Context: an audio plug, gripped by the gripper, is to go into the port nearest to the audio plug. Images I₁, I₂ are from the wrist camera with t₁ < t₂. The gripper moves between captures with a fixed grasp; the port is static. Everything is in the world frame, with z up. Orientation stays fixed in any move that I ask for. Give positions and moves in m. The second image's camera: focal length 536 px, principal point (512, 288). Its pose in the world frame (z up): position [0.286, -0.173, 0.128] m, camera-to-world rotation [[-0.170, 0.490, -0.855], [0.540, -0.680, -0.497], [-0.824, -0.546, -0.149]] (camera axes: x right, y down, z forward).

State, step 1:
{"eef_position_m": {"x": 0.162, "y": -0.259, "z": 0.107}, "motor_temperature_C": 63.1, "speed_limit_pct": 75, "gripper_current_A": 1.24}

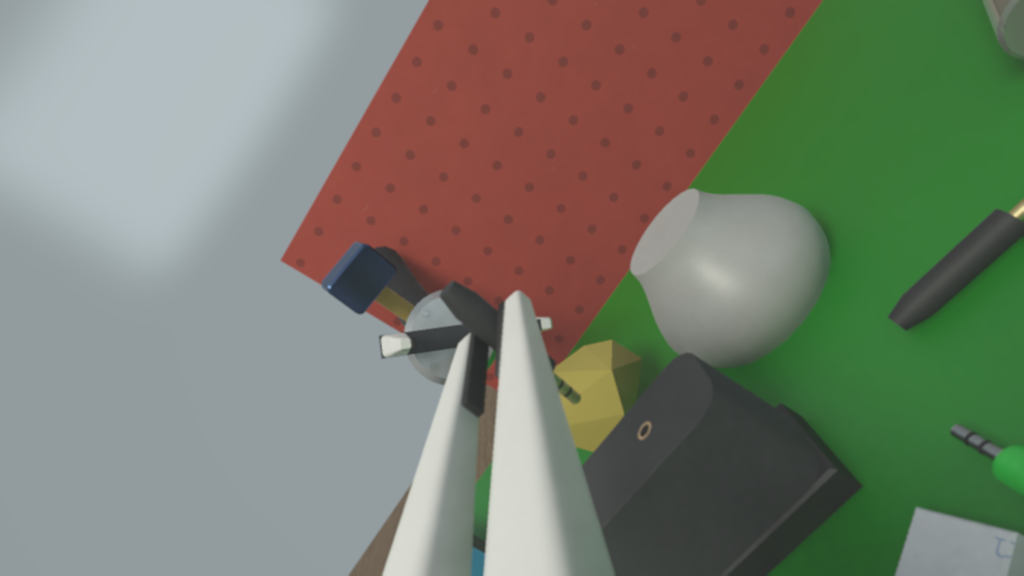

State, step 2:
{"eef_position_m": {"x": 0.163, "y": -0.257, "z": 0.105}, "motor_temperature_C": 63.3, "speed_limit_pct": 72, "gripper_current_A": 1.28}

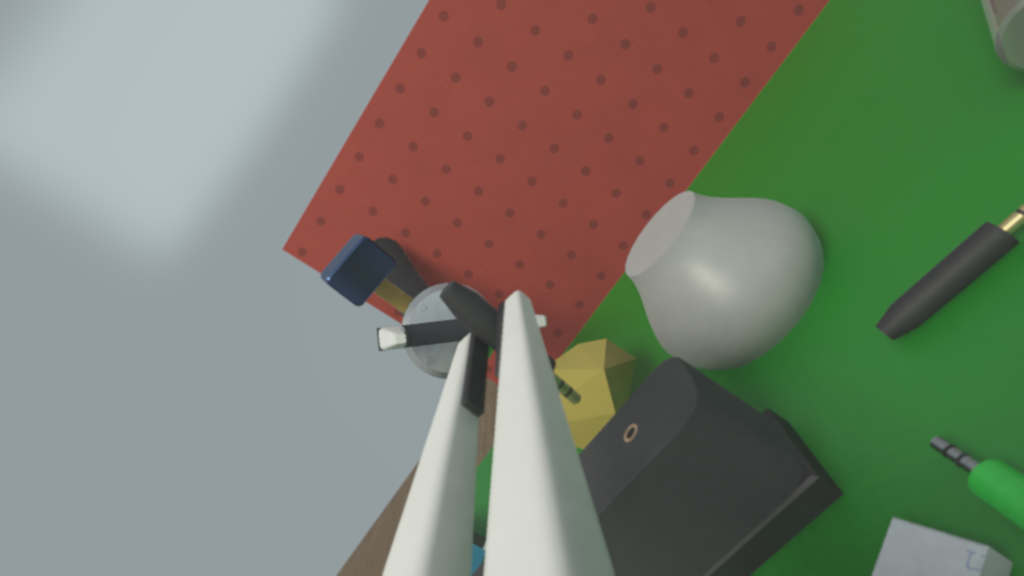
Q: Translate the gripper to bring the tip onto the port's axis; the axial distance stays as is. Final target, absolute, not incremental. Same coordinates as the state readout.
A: {"x": 0.165, "y": -0.255, "z": 0.105}
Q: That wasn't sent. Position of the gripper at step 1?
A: {"x": 0.162, "y": -0.259, "z": 0.107}
